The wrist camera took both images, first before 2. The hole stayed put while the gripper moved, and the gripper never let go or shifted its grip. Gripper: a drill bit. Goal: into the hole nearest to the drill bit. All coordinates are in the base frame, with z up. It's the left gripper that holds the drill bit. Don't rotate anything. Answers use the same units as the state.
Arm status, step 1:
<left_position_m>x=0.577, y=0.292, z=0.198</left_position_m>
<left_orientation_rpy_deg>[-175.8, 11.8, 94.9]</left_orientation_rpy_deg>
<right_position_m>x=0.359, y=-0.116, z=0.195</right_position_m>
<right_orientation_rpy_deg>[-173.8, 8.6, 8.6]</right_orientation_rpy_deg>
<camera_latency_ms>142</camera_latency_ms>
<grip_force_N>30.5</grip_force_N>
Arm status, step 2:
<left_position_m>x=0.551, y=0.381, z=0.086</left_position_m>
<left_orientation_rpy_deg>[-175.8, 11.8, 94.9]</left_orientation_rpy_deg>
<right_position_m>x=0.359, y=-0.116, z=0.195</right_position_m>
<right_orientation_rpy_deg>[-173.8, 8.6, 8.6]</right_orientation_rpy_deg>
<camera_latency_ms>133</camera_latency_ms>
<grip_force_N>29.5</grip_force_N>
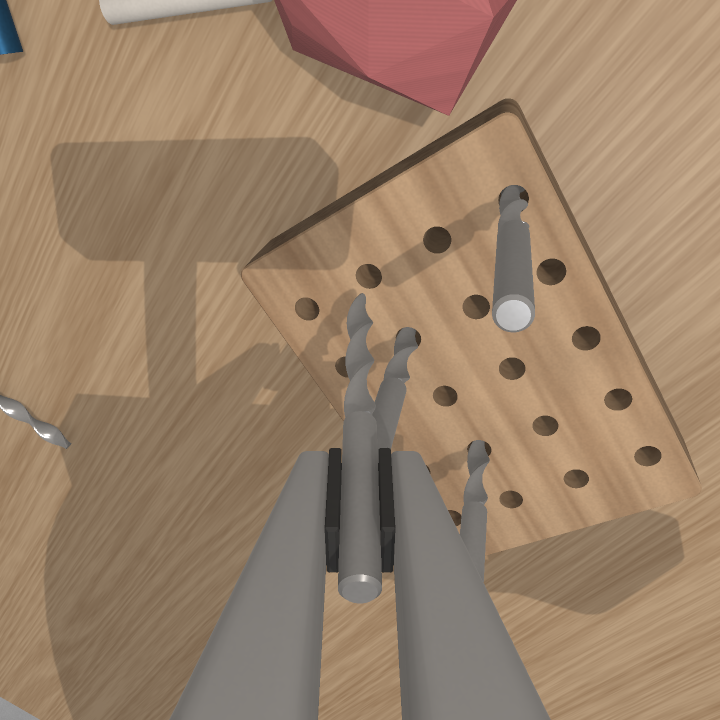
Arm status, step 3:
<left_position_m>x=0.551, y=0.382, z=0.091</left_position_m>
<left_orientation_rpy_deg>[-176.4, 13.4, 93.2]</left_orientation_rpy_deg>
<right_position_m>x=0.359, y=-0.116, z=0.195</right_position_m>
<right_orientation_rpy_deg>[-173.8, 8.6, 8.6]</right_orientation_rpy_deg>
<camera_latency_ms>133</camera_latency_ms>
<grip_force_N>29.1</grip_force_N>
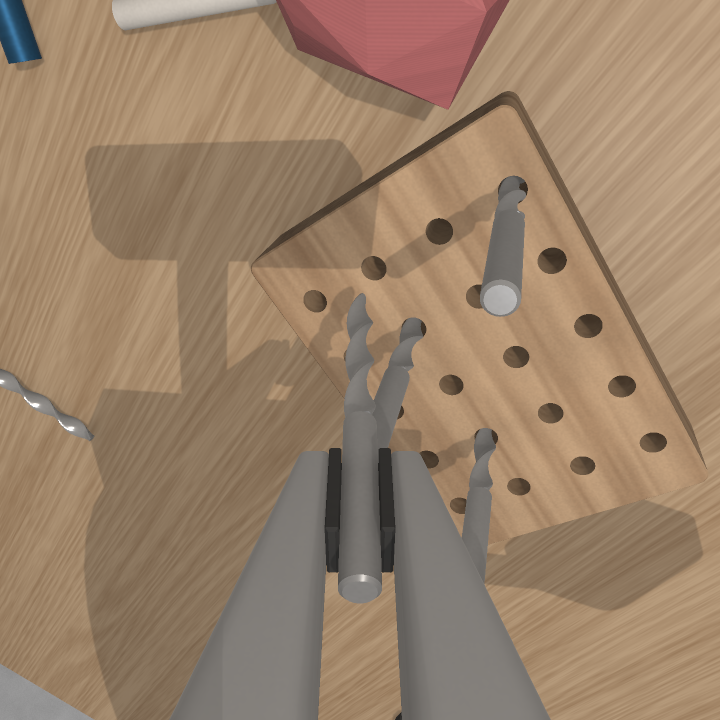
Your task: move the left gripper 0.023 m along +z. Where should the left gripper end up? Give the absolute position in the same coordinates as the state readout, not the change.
x=0.551, y=0.382, z=0.114
